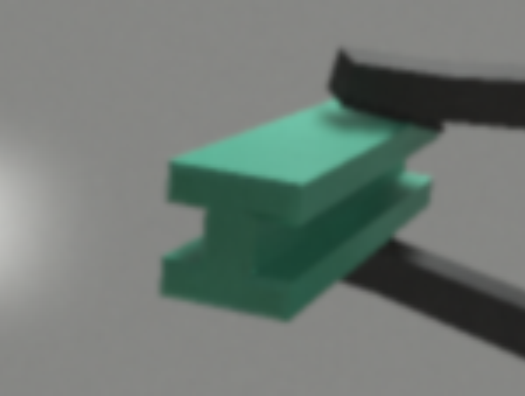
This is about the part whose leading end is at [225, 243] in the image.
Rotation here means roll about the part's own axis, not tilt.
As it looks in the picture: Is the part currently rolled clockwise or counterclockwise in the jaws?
counterclockwise
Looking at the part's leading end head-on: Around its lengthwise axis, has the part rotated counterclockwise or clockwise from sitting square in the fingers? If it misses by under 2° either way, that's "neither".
counterclockwise
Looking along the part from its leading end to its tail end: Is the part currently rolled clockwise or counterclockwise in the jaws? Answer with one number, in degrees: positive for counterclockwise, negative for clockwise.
11
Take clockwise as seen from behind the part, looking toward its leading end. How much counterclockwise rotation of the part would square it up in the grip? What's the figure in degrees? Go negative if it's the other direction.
11
